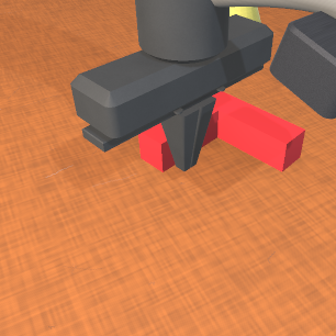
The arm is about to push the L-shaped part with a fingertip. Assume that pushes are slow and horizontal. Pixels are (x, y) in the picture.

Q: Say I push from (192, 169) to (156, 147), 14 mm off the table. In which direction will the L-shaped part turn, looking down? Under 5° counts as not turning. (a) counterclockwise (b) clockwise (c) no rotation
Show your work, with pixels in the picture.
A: In the picture, it goes mostly left.
The center of mass is at (220, 130).
The push's line passes below the center of mass.
Pushing left, below the center of mass, turns it clockwise.
Answer: b
